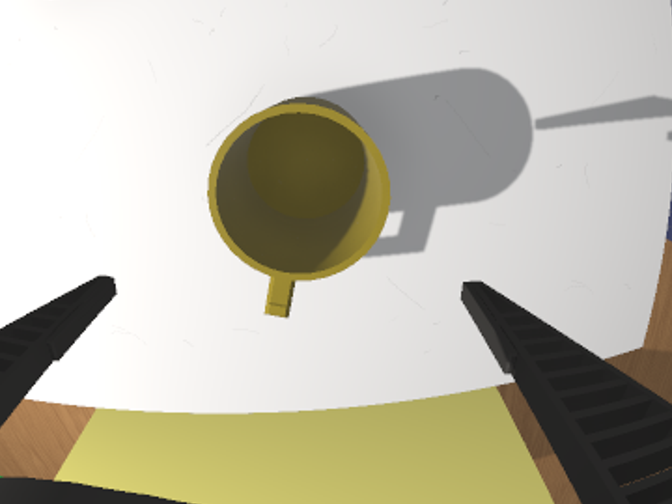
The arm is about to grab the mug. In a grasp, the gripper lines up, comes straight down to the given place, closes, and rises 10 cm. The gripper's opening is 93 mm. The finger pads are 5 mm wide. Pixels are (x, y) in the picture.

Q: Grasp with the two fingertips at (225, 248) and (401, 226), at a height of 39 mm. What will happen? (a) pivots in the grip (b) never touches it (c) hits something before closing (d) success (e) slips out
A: d
